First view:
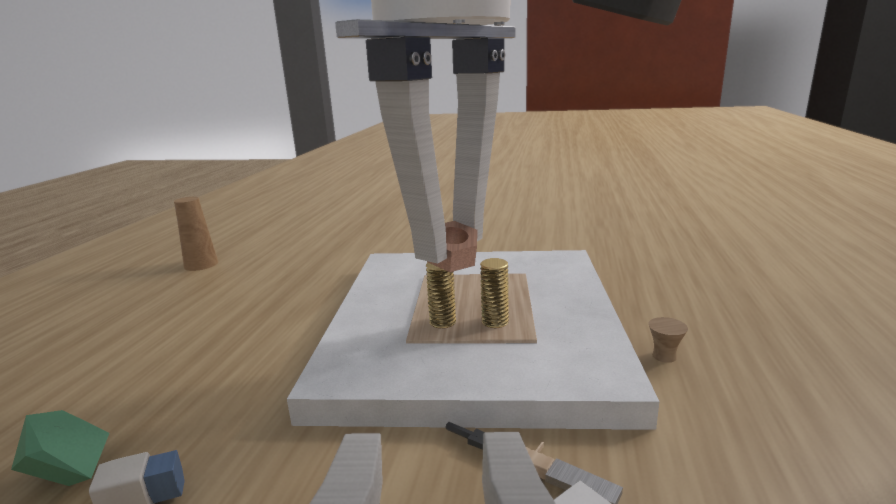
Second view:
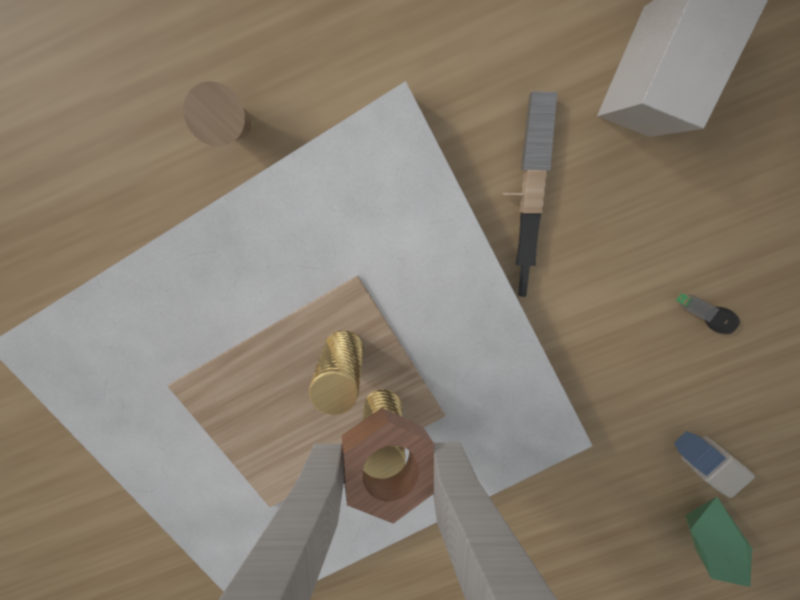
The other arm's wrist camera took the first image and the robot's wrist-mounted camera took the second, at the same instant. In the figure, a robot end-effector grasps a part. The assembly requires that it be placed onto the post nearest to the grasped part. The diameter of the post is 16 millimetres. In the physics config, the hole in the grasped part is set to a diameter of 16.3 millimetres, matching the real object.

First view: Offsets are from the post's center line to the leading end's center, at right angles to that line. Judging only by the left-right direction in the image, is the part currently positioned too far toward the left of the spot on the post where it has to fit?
No

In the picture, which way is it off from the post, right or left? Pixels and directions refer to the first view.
right

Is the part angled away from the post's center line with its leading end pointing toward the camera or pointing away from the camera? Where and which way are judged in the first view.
away

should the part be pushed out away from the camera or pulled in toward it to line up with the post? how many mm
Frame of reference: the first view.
pushed out away from the camera, 5.4 mm

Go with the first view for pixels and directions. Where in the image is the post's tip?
(439, 263)

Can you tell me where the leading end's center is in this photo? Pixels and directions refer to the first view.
(451, 256)

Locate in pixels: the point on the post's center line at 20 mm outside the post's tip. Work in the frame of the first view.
(437, 229)

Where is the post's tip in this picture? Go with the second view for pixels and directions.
(382, 463)

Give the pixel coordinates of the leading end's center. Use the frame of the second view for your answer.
(383, 453)

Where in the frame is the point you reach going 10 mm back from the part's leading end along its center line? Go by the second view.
(388, 467)

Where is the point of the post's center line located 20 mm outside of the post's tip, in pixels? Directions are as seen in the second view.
(382, 509)

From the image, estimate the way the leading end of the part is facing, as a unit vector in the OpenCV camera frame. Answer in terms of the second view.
[-0.19, -0.06, 0.98]

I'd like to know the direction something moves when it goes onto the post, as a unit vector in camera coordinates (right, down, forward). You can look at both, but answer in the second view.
[-0.04, -0.29, 0.96]

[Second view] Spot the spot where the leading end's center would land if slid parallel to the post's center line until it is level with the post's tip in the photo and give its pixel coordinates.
(383, 441)

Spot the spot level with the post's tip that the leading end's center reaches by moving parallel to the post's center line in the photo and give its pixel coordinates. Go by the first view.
(451, 266)

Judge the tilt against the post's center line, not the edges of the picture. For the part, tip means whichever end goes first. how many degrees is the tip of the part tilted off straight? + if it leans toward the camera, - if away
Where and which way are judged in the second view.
-13°

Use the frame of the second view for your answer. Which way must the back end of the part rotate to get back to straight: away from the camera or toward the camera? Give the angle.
Away from the camera, 13°

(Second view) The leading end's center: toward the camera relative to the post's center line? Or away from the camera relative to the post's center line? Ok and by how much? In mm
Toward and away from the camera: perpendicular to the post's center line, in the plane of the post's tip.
8.7 mm toward
